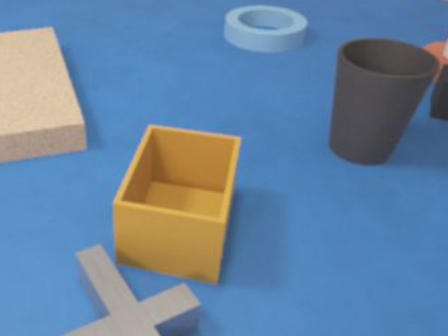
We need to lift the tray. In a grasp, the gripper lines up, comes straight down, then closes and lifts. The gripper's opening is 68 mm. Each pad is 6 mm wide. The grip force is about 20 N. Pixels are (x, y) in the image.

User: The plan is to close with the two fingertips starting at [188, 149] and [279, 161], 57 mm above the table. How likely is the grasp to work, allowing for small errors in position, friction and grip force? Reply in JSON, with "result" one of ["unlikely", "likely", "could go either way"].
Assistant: {"result": "could go either way"}
